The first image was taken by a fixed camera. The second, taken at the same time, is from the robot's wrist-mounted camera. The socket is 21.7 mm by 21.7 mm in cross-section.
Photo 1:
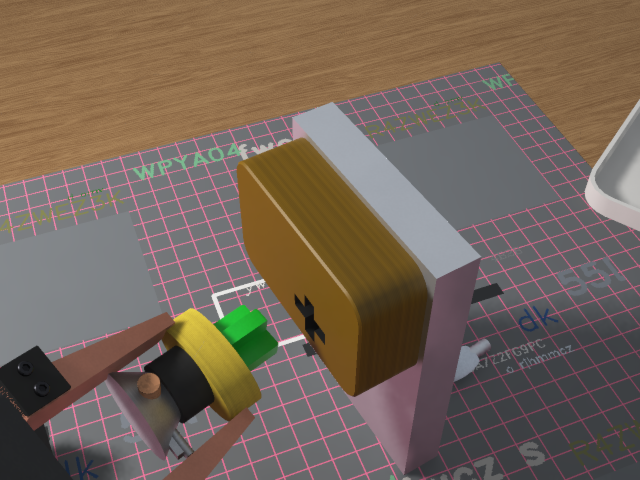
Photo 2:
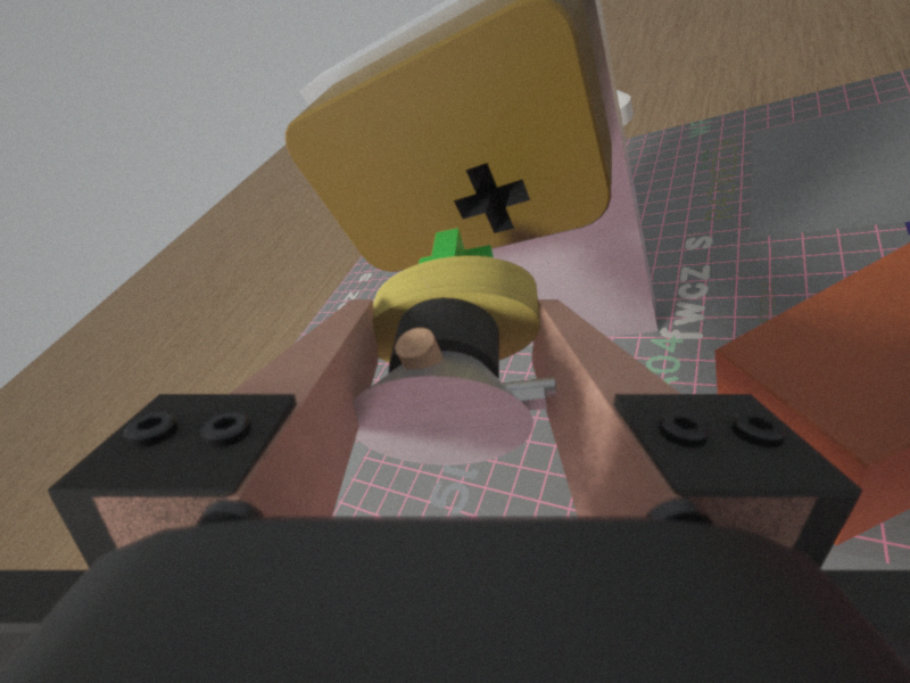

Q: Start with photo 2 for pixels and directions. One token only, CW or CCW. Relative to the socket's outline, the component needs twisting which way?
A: CCW
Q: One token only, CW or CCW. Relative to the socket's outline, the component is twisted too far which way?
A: CW
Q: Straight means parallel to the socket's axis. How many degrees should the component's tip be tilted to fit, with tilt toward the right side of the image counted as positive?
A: 8.0°
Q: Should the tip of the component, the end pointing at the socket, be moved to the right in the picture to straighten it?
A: Yes
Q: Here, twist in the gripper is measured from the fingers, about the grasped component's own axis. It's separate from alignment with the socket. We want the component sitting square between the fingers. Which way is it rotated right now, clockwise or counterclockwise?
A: Right now it's rotated counterclockwise, by 15.8°.
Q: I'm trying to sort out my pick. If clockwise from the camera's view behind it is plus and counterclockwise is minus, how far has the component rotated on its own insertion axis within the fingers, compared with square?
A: -15.8°
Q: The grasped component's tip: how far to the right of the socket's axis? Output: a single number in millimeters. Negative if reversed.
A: -3.2
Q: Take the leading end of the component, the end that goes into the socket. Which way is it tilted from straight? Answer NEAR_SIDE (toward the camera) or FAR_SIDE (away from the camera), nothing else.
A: FAR_SIDE
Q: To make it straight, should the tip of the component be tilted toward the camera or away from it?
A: The tip should be tilted 6.2° toward the camera.
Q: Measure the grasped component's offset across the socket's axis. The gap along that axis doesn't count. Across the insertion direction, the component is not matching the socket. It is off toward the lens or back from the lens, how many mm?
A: Back from the lens, 12.4 mm.
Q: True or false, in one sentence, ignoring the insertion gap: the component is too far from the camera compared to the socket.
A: True, it is too far from the camera.
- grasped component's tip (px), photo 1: (260, 327)
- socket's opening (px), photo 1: (309, 318)
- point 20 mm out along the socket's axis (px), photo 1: (261, 342)
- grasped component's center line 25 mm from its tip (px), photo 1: (206, 365)
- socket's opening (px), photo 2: (490, 200)
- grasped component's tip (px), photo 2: (457, 259)
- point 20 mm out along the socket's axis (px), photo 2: (476, 242)
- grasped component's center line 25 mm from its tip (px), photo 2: (450, 319)
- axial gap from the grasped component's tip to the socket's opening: 14.9 mm
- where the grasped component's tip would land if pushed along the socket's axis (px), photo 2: (468, 229)
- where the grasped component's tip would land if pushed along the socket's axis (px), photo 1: (295, 311)
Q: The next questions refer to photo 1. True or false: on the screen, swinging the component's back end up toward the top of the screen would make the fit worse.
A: False
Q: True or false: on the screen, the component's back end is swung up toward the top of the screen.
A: False
